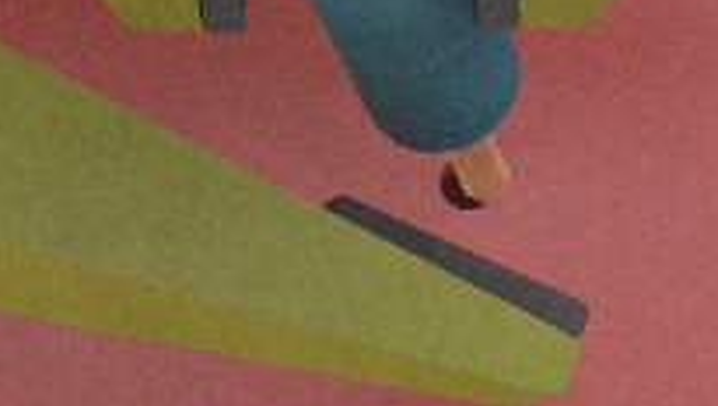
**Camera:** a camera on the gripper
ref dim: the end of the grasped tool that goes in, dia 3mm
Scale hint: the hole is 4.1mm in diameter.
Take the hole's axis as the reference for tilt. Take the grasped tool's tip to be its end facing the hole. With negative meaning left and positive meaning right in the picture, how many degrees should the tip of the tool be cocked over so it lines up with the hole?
-9°

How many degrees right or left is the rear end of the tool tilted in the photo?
9° left.

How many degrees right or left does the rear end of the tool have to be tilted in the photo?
9° right.

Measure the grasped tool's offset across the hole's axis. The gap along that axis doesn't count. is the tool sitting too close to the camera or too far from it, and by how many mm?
too close to the camera, 5.4 mm

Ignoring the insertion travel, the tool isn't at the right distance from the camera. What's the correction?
Move it farther from the camera.

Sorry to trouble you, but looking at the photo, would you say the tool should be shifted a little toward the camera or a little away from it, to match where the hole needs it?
away

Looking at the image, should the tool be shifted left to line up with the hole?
Yes

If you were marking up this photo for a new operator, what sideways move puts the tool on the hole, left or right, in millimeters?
Left, 1.8 mm

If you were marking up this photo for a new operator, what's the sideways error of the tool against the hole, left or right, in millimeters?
Right, 1.8 mm
